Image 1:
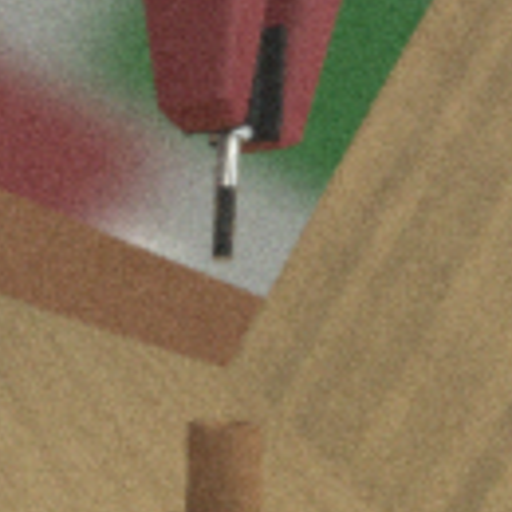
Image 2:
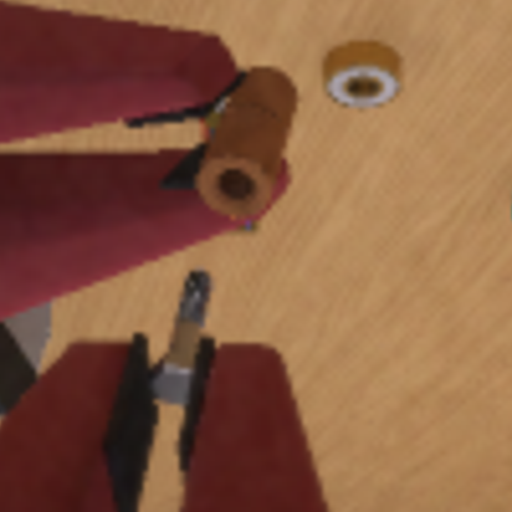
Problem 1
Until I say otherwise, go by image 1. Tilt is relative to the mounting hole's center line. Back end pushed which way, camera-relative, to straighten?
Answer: Toward the camera.
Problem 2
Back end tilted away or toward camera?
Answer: away
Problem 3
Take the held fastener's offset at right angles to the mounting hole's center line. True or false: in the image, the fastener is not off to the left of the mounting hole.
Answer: False
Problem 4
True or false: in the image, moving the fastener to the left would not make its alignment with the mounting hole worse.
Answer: False
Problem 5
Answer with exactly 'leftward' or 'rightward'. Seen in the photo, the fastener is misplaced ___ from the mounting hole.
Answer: leftward
